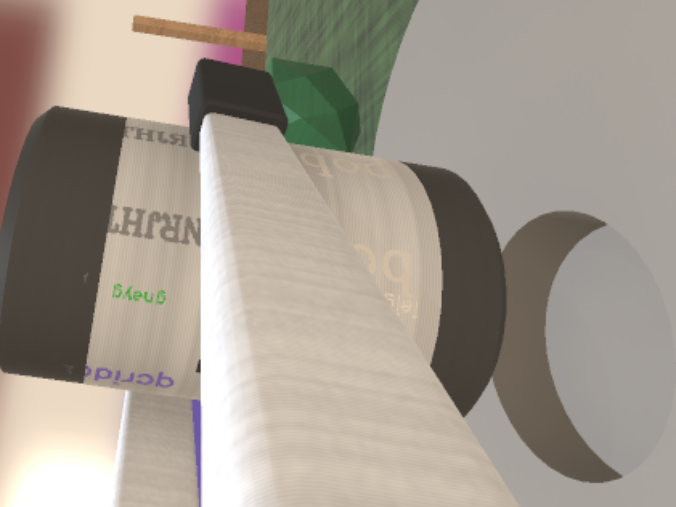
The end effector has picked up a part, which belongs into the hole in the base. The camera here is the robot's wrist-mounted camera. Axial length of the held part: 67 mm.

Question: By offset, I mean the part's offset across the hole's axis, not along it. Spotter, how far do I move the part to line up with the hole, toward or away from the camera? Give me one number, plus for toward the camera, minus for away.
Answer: -2.3 mm
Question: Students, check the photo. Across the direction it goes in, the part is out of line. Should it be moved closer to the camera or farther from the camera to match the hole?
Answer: Farther
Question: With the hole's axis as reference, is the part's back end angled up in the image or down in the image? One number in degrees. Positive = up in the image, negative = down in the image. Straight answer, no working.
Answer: +1
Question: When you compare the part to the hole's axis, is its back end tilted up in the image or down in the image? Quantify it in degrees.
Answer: up, 1°
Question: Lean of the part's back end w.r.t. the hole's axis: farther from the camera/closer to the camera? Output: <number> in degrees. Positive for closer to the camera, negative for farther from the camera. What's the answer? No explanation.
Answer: +1
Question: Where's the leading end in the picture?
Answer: (433, 293)
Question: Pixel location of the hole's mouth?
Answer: (560, 336)
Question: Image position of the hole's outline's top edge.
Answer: (557, 211)
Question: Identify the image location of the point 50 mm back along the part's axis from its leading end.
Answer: (127, 247)
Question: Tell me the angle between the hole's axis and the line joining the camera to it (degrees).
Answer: 53°
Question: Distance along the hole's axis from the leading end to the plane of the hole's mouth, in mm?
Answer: 23.0 mm
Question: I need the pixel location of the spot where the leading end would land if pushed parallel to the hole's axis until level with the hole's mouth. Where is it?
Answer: (570, 312)
